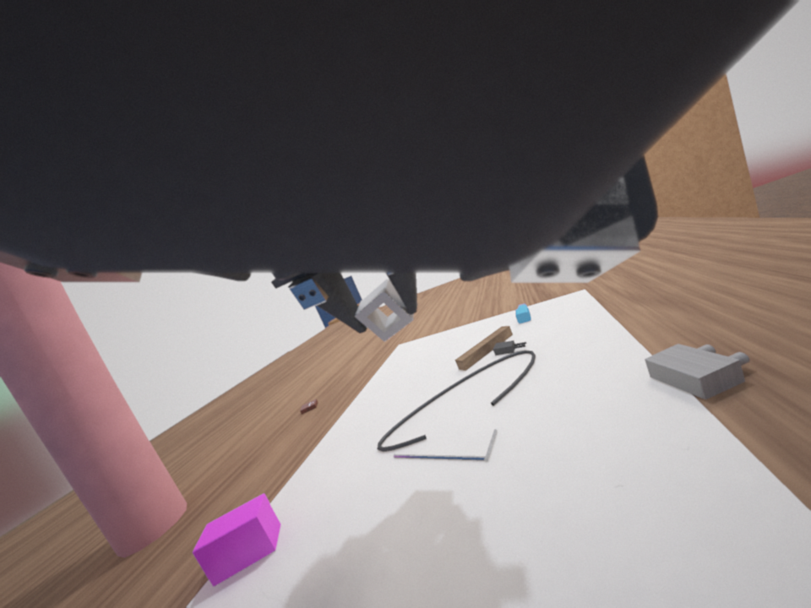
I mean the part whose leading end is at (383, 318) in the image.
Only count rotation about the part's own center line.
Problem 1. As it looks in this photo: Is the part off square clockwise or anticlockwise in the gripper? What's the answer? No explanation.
anticlockwise
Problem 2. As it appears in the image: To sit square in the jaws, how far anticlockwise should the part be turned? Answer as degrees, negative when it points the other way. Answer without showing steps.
-17.9
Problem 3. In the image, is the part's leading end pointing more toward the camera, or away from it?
toward
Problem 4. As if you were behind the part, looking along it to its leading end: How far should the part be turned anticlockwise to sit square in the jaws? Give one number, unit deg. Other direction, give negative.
17.9
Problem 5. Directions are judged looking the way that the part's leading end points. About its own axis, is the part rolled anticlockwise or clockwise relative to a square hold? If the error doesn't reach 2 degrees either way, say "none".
clockwise
